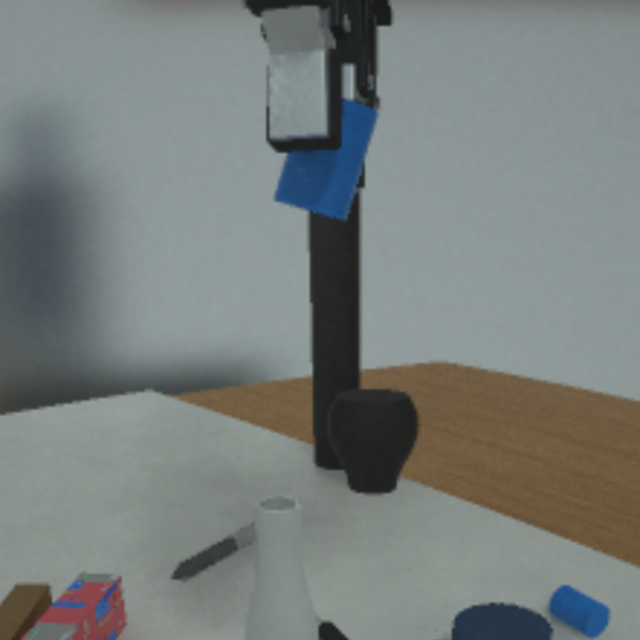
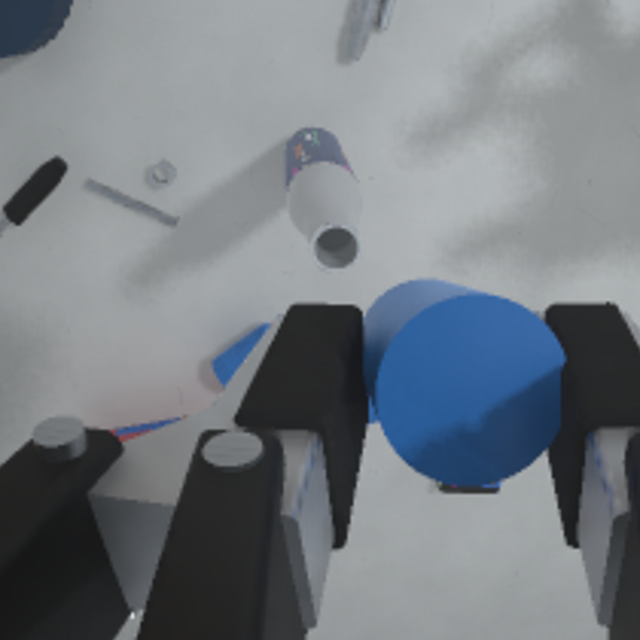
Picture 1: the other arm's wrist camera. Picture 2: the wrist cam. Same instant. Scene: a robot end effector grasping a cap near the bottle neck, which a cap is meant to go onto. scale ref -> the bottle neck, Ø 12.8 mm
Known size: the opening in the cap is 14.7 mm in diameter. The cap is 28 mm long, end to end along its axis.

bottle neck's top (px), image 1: (277, 503)
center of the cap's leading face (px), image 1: (309, 210)
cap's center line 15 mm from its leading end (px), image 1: (326, 154)
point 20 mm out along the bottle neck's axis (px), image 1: (275, 434)
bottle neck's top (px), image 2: (336, 248)
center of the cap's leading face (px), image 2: (426, 348)
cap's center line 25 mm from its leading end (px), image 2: (467, 385)
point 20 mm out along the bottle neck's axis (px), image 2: (344, 278)
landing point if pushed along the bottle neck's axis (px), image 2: (357, 196)
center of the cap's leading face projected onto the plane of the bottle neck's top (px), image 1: (315, 513)
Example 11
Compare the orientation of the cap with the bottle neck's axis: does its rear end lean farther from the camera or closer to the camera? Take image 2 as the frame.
closer
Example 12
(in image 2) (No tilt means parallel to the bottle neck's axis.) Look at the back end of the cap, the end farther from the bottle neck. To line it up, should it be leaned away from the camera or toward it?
Away
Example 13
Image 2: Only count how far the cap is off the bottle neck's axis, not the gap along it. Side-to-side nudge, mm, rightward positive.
-9 mm
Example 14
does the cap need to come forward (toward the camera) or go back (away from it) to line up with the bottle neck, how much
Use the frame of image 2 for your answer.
back, 10 mm
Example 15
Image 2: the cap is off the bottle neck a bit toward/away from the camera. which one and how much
toward, 10 mm
